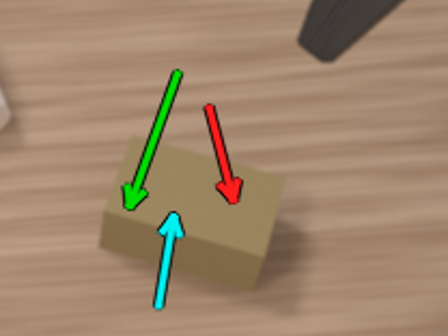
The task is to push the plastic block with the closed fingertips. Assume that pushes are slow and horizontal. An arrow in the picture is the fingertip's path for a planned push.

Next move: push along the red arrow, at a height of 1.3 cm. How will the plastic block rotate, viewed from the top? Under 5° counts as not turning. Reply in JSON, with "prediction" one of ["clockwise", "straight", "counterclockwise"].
{"prediction": "clockwise"}

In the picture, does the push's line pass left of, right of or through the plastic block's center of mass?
Right of it

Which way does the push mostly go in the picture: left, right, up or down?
down
